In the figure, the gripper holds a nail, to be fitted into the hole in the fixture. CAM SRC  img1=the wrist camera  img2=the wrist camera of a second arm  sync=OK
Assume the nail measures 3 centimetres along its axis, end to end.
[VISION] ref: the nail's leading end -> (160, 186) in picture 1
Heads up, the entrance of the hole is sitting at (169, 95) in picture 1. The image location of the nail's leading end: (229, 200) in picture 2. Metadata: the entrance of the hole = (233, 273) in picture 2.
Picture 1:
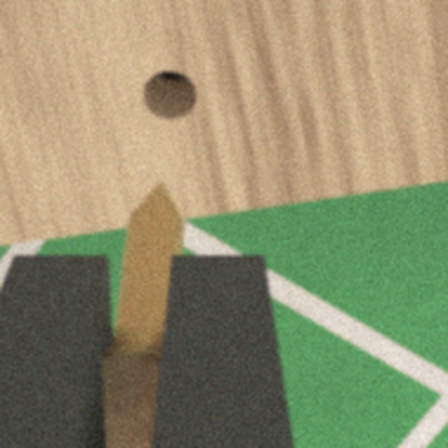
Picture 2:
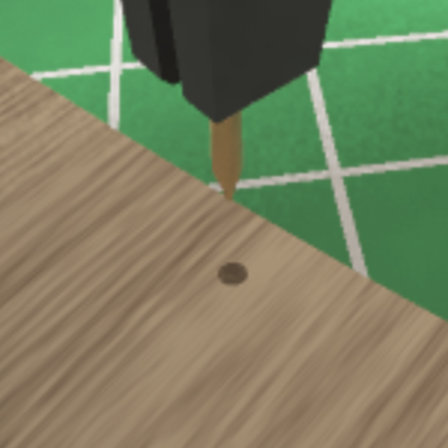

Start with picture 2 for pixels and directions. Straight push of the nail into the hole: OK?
Yes. It's lined up and straight, so push it straight in.
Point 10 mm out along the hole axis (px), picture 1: (163, 151)
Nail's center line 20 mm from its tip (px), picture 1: (146, 325)
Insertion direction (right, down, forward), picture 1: [0.00, -0.48, 0.88]
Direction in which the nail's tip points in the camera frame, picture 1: [0.00, -0.48, 0.88]
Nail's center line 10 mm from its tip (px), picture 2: (226, 146)
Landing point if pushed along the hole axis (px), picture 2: (233, 273)
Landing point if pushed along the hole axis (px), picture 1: (169, 95)
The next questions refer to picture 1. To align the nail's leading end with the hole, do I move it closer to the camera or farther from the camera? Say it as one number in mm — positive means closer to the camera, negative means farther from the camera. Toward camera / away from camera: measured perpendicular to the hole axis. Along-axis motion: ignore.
0.0
